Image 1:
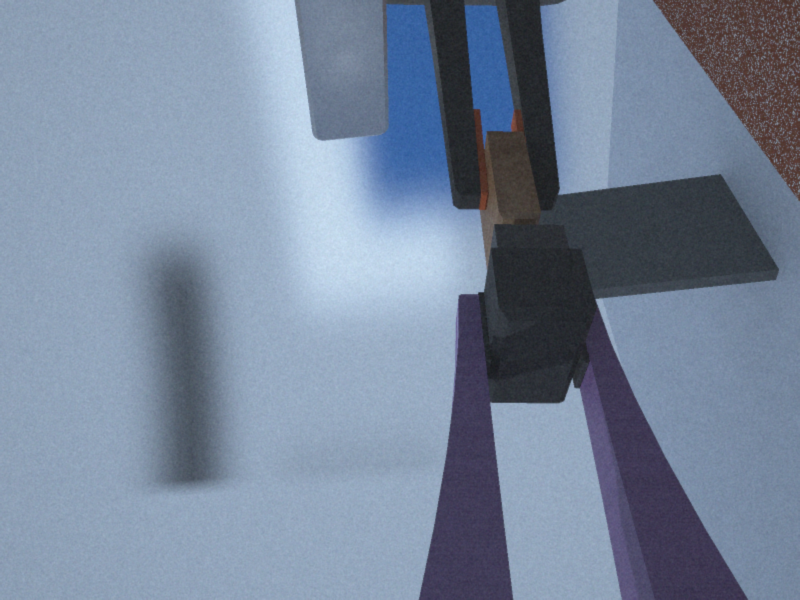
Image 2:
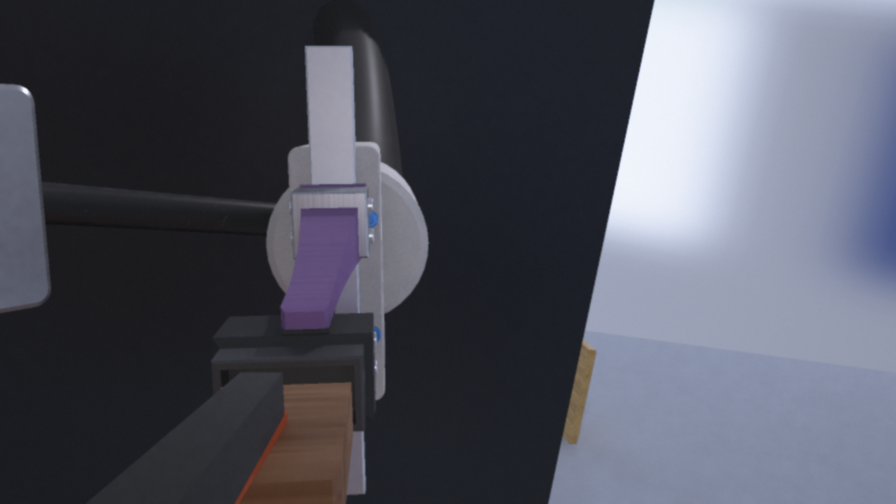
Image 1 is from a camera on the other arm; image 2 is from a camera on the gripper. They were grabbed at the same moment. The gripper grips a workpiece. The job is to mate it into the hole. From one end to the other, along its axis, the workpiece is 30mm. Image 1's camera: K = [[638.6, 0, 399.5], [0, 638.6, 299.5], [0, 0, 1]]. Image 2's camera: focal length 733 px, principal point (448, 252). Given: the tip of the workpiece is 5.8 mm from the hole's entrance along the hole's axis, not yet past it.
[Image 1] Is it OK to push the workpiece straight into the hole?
Yes. It's lined up and straight, so guide it straight in.
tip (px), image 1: (513, 251)
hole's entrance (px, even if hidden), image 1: (519, 268)
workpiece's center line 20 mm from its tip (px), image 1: (503, 191)
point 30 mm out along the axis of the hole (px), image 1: (503, 177)
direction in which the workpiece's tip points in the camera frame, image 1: [-0.01, 0.74, -0.67]
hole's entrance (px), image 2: (289, 397)
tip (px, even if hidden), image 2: (288, 408)
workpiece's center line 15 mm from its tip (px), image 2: (274, 451)
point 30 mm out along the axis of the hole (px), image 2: (257, 487)
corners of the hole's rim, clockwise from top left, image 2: (220, 369), (354, 365), (355, 424), (223, 430)
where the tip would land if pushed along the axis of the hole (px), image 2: (293, 395)
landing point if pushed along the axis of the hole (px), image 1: (516, 271)

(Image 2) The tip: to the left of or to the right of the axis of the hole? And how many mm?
0.6 mm right
